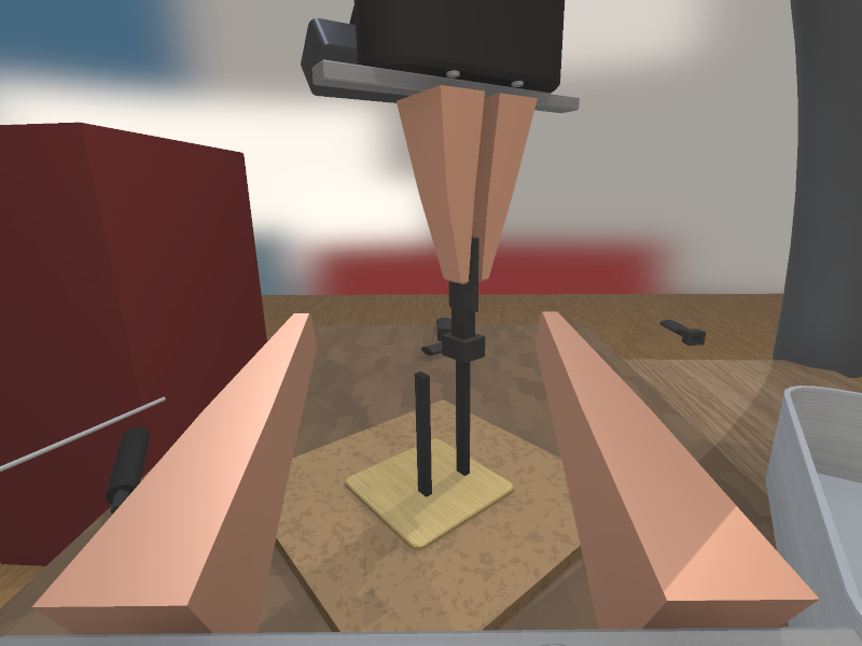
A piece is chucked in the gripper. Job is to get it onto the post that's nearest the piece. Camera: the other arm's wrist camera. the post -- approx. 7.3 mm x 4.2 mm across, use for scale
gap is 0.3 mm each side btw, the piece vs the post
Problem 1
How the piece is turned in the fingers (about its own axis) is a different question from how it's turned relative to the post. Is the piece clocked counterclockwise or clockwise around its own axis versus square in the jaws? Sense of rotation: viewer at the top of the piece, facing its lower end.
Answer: counterclockwise
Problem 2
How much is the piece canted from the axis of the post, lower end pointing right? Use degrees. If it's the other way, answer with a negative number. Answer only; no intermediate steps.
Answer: 0
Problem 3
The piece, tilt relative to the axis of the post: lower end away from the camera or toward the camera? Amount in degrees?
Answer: 0°
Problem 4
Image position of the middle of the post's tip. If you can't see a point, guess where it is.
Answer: [463, 361]
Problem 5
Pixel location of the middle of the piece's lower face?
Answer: [463, 355]
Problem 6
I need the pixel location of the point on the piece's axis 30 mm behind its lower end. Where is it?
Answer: [463, 298]
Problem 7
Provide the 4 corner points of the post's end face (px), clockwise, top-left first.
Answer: [455, 360], [461, 358], [471, 361], [465, 363]
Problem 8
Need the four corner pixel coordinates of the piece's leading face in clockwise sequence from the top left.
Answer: [440, 354], [461, 348], [485, 356], [464, 363]
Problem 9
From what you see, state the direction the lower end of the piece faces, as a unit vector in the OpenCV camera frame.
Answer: [0.02, 0.96, 0.27]
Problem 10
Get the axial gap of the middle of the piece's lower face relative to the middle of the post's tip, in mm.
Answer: 3 mm
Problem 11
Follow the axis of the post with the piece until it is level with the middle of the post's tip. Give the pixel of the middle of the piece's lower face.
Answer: [463, 361]
